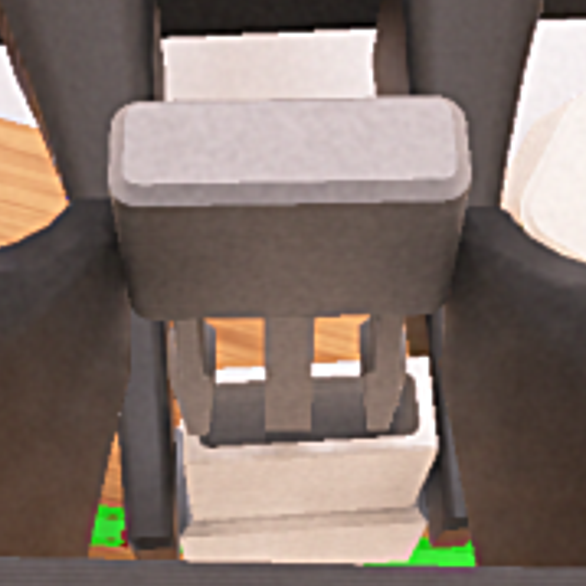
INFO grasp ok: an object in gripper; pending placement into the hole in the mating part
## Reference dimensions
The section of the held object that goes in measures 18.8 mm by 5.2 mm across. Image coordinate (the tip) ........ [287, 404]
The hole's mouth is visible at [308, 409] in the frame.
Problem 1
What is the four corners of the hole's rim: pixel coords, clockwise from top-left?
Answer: [195, 383], [415, 370], [421, 435], [198, 448]
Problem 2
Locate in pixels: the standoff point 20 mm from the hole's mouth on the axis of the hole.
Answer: [317, 335]
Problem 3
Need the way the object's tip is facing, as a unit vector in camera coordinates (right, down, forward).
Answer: [-0.01, 0.55, 0.84]
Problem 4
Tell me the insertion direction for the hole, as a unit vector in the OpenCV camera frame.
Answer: [-0.03, 0.41, 0.91]
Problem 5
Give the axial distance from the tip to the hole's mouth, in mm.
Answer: 4.9 mm
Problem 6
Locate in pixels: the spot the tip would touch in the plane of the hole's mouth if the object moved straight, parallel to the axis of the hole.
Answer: [286, 420]
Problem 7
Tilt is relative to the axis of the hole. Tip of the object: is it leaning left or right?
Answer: Right.
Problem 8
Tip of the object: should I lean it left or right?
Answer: Left.
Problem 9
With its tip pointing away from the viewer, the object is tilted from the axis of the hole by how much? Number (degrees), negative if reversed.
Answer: -9
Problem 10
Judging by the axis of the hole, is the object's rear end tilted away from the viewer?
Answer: yes
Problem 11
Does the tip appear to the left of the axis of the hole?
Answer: yes
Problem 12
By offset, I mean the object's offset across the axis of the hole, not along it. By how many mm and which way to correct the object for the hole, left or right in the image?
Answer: 1.8 mm right
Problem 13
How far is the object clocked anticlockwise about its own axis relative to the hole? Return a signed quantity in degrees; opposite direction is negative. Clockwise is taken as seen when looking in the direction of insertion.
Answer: -2
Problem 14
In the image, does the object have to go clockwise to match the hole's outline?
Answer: No.
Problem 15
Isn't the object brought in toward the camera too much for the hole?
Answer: Yes
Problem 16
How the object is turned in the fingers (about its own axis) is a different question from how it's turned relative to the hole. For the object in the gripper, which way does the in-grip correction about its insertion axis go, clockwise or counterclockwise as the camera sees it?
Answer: clockwise
